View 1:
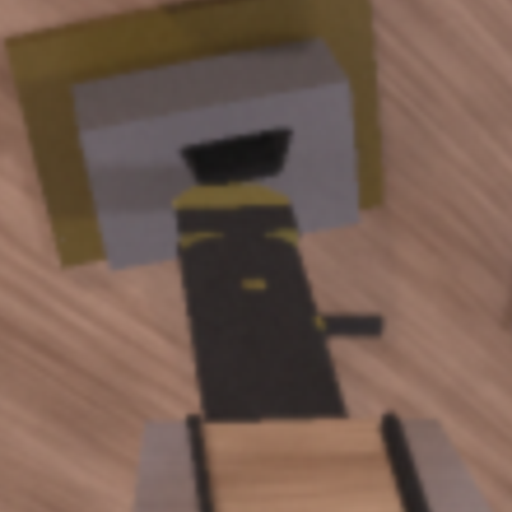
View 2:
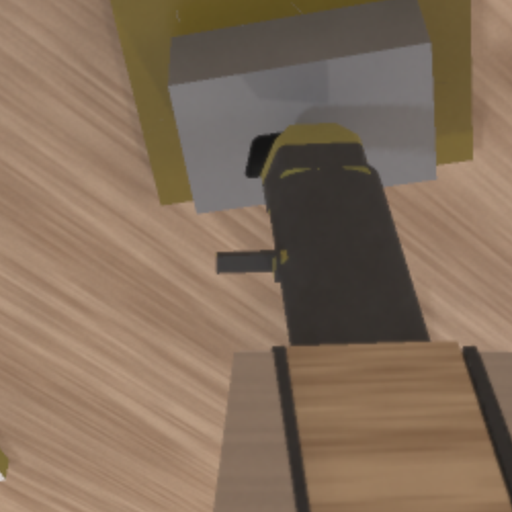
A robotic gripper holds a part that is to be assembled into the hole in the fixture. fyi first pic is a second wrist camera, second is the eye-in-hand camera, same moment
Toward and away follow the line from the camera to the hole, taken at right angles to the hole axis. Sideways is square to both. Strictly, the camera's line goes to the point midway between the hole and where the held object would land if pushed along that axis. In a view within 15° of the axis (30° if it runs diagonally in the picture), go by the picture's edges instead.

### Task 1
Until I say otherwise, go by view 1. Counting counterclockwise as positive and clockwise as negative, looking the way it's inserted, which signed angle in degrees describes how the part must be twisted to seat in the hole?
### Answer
9°
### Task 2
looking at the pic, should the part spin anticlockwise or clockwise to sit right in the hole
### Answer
anticlockwise
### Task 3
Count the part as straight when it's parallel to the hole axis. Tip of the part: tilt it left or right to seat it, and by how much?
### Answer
Left by 3°
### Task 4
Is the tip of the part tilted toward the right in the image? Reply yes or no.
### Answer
yes
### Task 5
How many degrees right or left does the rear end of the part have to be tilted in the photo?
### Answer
3° right.
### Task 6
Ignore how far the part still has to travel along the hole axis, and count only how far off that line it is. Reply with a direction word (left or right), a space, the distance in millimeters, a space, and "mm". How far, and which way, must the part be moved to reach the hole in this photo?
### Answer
right 4 mm
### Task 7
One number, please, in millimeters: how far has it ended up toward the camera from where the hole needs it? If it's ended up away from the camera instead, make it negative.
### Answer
-4 mm
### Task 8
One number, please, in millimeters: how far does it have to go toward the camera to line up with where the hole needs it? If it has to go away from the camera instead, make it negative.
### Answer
+4 mm
